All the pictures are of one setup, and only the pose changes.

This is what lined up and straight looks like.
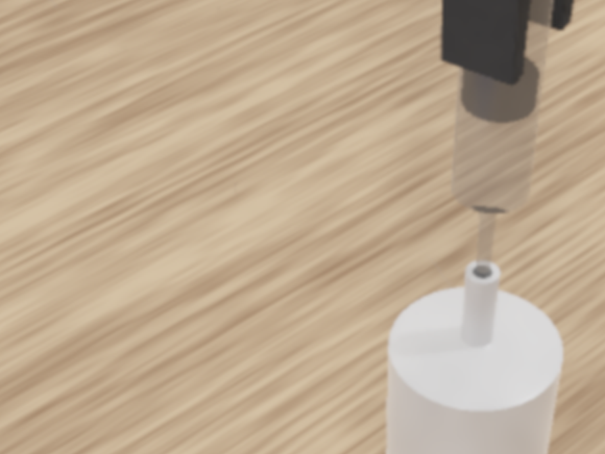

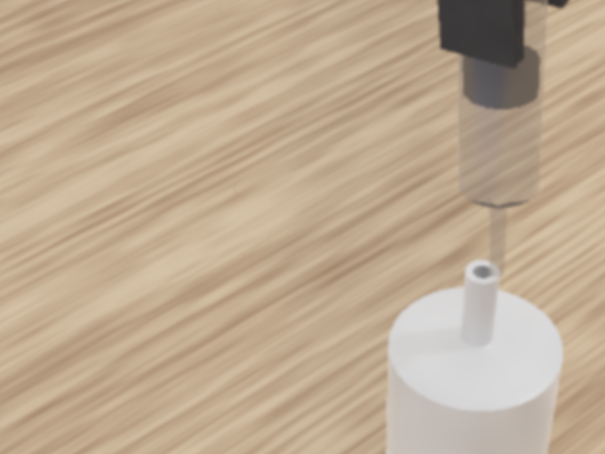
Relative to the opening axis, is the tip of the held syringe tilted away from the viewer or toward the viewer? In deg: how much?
5° toward
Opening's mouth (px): [482, 271]
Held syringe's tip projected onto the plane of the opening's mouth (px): [495, 288]
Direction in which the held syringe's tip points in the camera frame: [0.01, 0.71, 0.71]
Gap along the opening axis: 4.2 mm

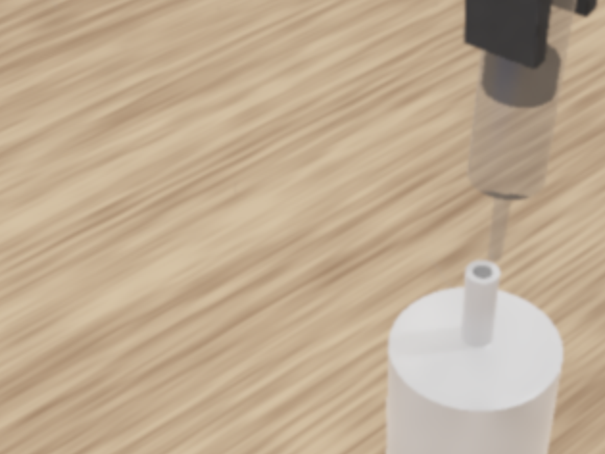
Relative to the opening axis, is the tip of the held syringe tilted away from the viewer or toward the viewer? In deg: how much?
1° toward
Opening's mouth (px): [482, 271]
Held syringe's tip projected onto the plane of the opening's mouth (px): [493, 265]
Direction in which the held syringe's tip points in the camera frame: [-0.09, 0.65, 0.76]
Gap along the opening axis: 2.5 mm

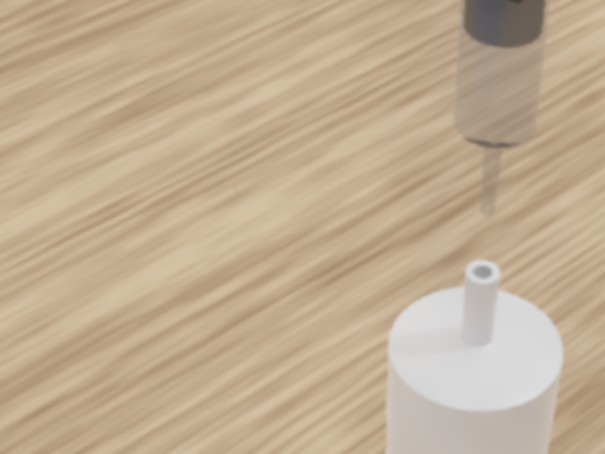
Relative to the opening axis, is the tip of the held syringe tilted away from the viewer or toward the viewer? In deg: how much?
0°
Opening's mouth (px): [482, 271]
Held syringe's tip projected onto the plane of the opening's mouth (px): [482, 271]
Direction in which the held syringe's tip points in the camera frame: [-0.05, 0.65, 0.76]
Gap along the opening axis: 15.5 mm

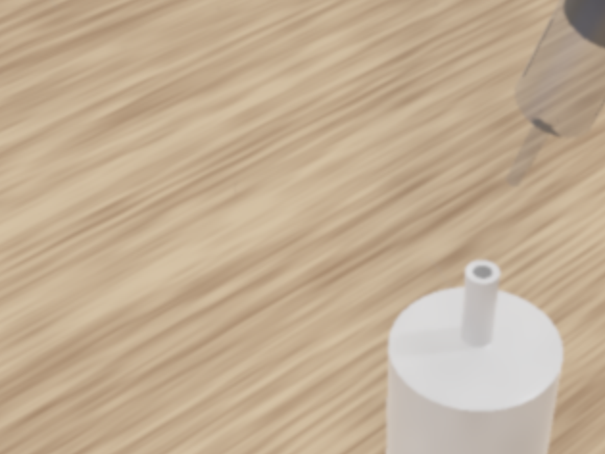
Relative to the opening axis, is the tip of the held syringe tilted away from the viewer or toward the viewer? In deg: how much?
8° away
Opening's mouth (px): [482, 271]
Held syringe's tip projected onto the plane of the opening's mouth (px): [502, 281]
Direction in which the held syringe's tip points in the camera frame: [-0.33, 0.48, 0.81]
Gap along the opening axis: 25.3 mm

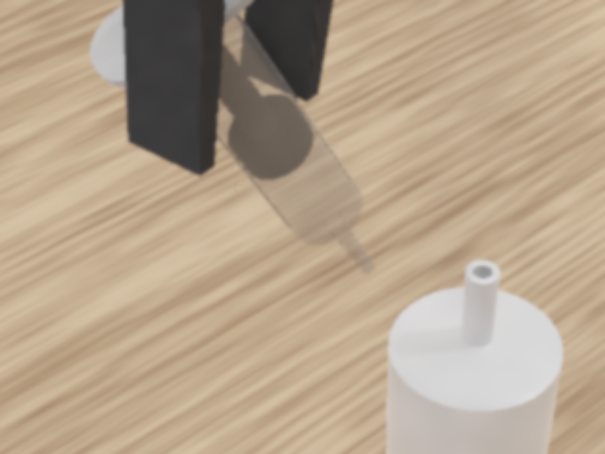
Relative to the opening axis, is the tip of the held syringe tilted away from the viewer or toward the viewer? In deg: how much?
16° away
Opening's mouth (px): [482, 271]
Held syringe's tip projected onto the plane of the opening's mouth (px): [368, 273]
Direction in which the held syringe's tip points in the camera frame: [0.34, 0.39, 0.85]
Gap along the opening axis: 1.6 mm

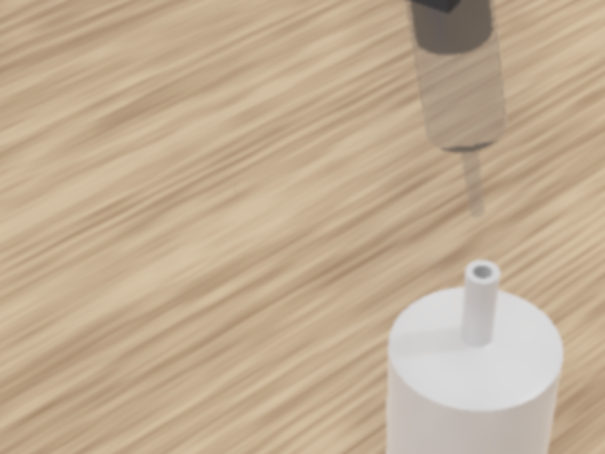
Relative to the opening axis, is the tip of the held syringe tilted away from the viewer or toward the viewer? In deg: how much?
1° away
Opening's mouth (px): [482, 271]
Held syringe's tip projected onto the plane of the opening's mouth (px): [473, 265]
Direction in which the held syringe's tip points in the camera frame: [0.12, 0.63, 0.77]
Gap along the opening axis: 13.8 mm

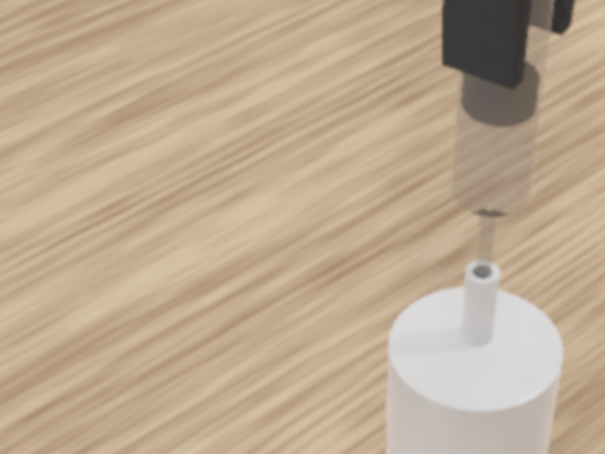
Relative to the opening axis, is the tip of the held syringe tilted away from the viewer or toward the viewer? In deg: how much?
0°
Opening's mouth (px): [482, 271]
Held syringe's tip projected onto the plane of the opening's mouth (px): [483, 271]
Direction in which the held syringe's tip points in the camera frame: [-0.06, 0.64, 0.77]
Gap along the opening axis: 0.2 mm
